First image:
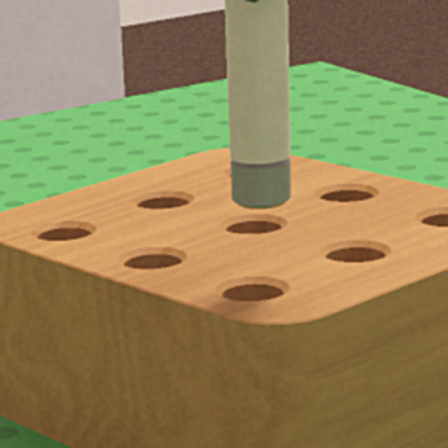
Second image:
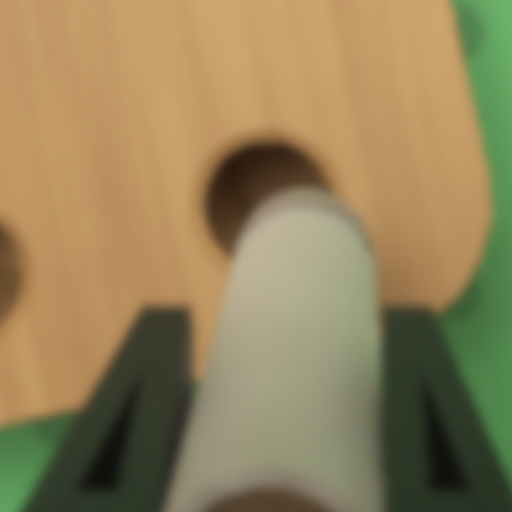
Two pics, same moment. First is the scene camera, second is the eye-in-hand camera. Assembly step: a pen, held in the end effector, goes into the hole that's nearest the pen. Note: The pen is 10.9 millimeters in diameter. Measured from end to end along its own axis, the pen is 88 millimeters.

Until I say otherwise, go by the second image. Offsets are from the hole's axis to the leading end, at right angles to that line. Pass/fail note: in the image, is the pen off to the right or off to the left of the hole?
Off to the right
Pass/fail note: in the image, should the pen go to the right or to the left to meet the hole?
To the left
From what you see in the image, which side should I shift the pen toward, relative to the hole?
The left
